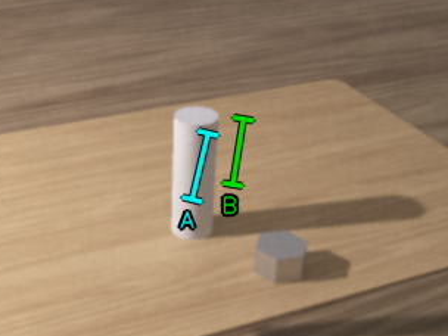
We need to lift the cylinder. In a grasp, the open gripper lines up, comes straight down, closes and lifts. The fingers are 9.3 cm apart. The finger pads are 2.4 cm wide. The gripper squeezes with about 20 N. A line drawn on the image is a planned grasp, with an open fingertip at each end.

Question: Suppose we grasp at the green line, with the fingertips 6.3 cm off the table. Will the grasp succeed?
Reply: No.
